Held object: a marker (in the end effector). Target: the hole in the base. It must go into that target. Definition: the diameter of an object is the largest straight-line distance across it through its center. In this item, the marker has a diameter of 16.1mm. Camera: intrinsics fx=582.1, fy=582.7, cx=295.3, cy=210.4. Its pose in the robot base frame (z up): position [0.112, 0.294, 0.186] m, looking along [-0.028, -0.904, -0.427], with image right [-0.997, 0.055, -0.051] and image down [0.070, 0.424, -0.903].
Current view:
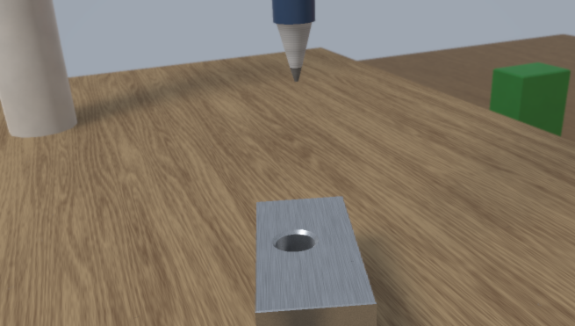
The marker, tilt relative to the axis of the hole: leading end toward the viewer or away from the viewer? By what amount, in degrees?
away, 1°
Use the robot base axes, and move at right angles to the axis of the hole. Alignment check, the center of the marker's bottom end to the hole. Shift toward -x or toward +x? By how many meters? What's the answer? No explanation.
+x, 0.004 m
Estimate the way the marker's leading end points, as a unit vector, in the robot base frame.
[0.01, -0.01, -1.00]
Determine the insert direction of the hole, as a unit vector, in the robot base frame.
[0.00, 0.00, -1.00]
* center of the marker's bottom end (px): (296, 81)
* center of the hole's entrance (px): (295, 240)
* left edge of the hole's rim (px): (275, 241)
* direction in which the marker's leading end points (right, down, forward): [0.04, 0.90, 0.44]
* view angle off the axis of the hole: 62°
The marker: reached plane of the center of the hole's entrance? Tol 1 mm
no
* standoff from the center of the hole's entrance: 0.071 m
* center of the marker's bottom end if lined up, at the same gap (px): (285, 81)
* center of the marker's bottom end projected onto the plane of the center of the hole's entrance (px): (304, 239)
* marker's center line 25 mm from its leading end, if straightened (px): (293, 15)
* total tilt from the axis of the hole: 1°
